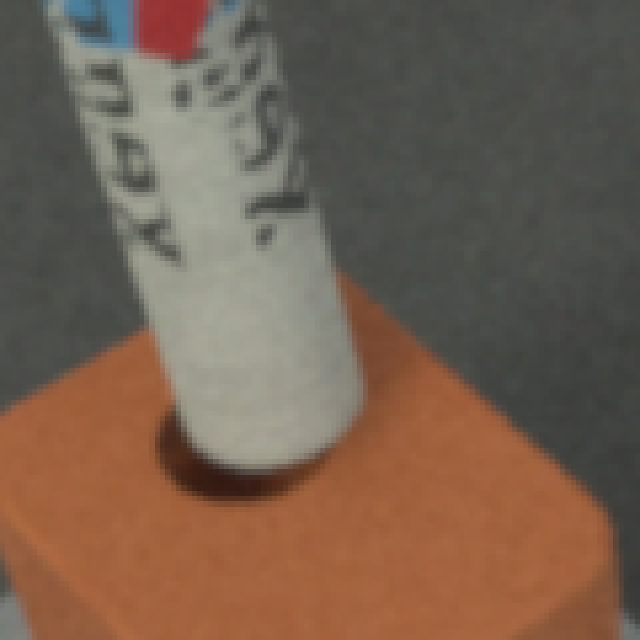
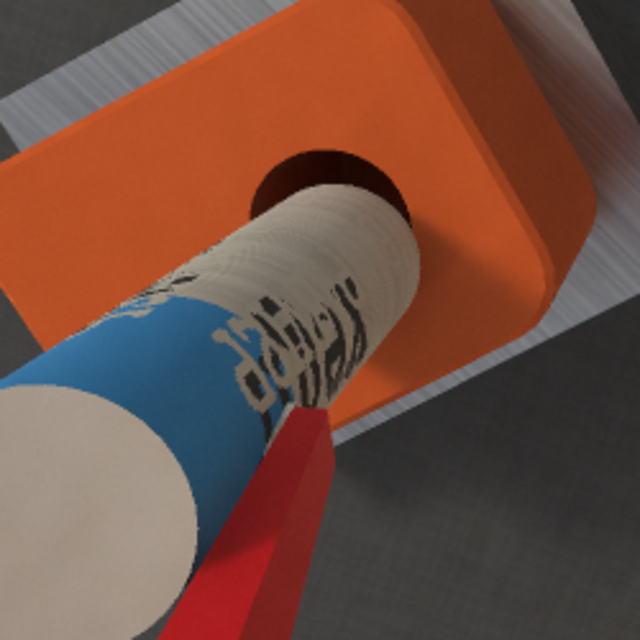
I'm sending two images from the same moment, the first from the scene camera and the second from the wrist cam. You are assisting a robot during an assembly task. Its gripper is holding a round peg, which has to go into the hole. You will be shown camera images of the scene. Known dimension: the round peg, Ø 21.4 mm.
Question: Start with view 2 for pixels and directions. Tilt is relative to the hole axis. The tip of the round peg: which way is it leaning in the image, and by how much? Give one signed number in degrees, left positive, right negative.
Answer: 3.4°
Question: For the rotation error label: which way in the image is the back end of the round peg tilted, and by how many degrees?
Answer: Right, 3.4°
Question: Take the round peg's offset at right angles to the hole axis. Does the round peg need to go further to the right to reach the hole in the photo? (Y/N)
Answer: N
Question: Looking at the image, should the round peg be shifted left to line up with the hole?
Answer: Yes
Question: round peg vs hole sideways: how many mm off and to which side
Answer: 1.6 mm, right
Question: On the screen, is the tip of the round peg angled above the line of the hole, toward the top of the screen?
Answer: No
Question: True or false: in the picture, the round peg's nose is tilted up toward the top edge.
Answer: False
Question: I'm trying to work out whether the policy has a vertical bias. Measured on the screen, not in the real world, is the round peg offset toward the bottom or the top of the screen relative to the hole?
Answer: Bottom
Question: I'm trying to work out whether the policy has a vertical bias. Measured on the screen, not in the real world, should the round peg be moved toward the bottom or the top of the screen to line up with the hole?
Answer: Top
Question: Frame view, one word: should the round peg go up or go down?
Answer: up
